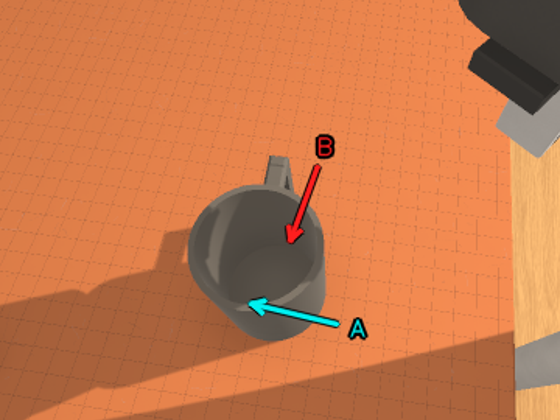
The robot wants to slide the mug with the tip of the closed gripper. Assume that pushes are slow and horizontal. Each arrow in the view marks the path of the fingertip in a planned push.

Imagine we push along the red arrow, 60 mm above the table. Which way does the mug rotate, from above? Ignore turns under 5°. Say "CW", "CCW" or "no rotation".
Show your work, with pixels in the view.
The push goes from (317, 167) to (290, 240).
In the view, it goes mostly down.
The center of mass is at (270, 263). Projected to the push's height, it's at (266, 253).
The push's line passes right of the center of mass.
Pushing down, right of the center of mass, turns it clockwise.
Answer: CW
